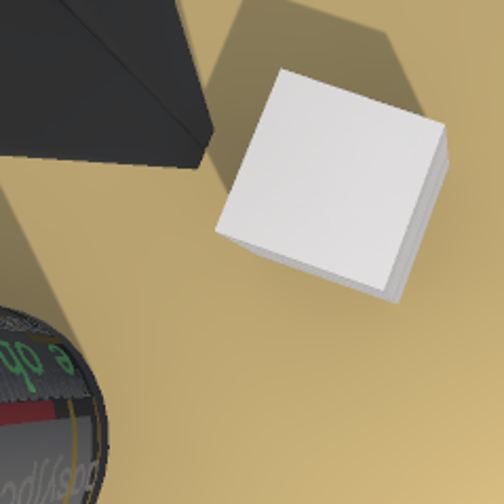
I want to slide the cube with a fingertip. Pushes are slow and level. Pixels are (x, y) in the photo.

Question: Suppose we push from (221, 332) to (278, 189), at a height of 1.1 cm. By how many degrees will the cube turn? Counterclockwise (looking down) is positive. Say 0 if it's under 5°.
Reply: -38

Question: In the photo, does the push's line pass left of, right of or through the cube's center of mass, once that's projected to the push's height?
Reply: Left of it

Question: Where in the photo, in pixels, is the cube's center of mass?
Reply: (343, 194)
